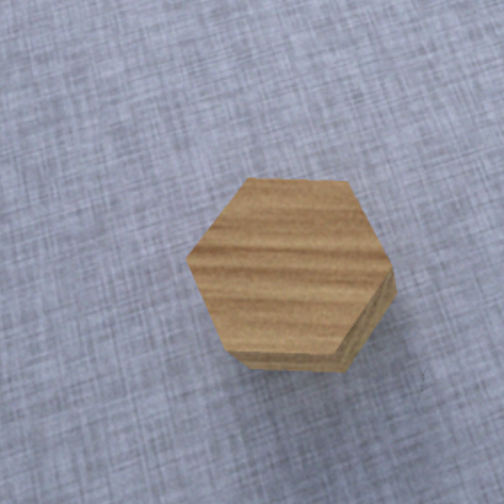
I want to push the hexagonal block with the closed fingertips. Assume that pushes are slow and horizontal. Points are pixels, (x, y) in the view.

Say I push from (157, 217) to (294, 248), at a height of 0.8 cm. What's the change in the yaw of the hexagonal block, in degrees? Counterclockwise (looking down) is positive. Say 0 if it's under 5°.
-23
